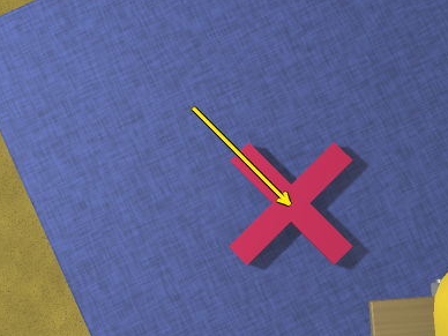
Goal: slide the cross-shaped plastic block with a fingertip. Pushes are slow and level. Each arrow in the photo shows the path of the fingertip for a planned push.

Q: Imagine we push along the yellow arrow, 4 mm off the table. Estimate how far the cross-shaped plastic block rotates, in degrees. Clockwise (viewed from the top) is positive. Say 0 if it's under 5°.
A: 0
